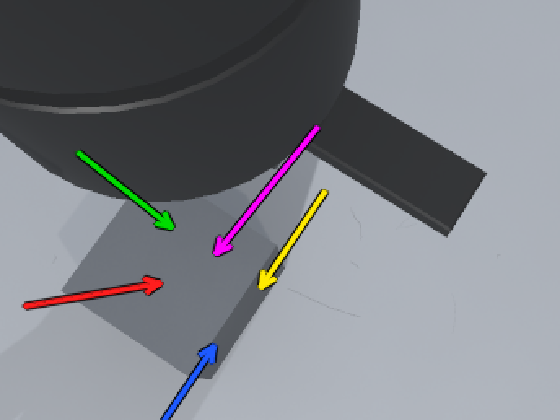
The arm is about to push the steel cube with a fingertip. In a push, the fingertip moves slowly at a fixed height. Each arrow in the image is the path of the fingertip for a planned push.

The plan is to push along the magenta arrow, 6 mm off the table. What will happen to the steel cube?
It slides along with almost no turn.
